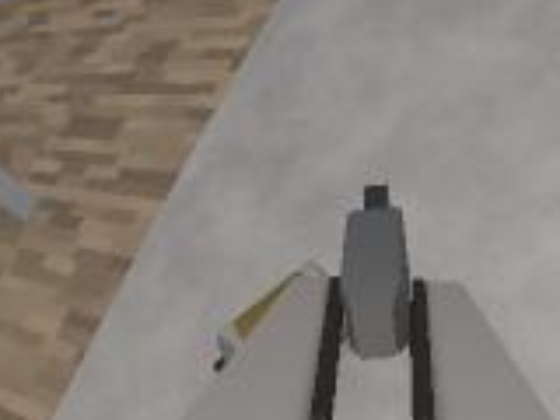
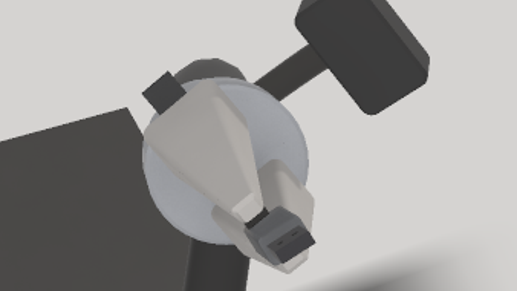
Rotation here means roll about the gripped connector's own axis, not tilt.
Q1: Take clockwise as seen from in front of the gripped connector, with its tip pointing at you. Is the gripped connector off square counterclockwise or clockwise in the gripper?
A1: clockwise
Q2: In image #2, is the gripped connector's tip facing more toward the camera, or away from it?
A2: toward
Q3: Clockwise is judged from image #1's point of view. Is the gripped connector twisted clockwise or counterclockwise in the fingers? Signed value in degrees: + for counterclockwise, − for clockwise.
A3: 8.3
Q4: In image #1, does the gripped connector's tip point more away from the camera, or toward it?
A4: away
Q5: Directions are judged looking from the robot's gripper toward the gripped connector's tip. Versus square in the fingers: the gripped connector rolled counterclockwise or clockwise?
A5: counterclockwise
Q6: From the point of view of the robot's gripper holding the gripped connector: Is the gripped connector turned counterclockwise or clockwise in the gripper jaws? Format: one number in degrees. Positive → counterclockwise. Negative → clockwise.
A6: 8.3
